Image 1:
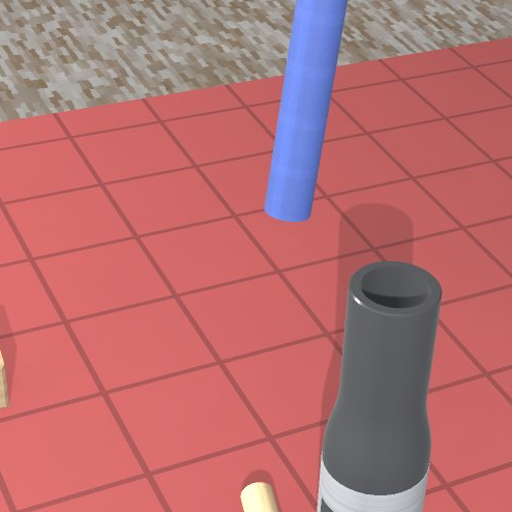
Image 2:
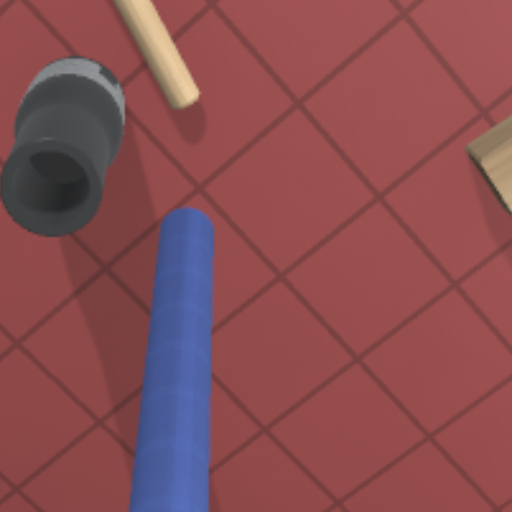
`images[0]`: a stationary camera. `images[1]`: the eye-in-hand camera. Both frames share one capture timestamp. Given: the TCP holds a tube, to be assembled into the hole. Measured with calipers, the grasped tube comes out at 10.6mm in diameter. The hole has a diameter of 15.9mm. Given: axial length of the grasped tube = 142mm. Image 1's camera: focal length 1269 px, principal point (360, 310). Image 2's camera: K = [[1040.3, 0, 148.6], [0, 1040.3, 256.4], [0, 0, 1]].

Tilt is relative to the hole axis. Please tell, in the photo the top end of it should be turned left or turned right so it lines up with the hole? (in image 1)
left

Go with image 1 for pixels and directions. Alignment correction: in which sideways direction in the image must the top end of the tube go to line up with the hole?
Left

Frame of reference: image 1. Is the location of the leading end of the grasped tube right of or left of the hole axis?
left

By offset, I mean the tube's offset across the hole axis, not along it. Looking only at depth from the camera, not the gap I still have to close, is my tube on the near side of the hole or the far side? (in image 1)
It's on the far side.

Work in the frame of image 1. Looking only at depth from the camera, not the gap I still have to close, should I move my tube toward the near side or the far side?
Toward the near side.

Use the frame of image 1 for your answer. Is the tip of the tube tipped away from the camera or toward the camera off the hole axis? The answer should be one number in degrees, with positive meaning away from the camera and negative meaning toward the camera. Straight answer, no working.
-8

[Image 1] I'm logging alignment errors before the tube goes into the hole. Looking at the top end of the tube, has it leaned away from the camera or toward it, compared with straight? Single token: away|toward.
away
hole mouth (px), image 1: (395, 286)
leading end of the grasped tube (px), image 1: (287, 211)
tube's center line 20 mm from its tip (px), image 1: (301, 128)
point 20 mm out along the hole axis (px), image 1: (404, 211)
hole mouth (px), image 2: (50, 188)
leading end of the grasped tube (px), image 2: (186, 231)
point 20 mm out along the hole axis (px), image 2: (41, 220)
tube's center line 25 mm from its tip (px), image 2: (182, 300)
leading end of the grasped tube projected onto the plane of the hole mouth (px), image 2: (185, 214)
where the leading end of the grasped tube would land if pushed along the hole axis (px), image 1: (285, 249)
